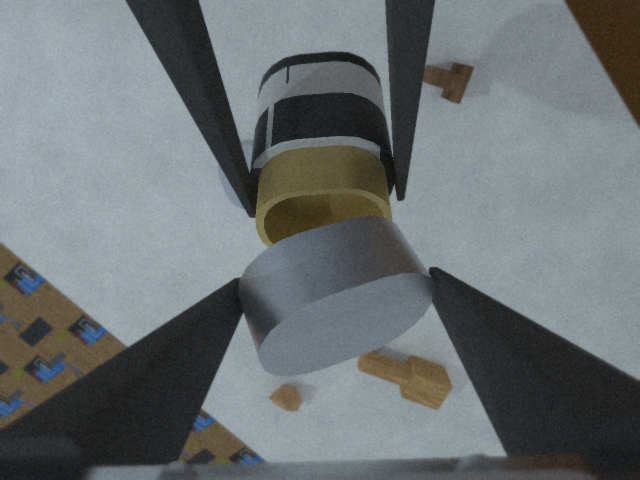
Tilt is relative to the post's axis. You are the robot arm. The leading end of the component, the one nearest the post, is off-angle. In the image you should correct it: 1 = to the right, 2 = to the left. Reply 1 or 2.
1
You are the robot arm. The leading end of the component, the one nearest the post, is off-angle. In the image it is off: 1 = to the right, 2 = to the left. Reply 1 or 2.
2
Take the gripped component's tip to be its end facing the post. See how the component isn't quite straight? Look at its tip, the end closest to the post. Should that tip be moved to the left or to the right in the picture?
Right
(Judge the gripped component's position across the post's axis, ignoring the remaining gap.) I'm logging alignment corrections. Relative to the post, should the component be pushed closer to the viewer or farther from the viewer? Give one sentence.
It should be pushed farther from the viewer.
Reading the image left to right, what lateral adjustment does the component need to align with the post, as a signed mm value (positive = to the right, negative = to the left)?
+1 mm
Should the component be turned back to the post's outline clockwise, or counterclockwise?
counterclockwise
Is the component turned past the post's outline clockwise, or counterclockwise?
clockwise
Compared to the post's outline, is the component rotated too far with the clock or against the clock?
with
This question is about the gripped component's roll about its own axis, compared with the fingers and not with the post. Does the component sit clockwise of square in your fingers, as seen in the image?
Yes
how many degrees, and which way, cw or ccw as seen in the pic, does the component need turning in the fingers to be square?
7° ccw
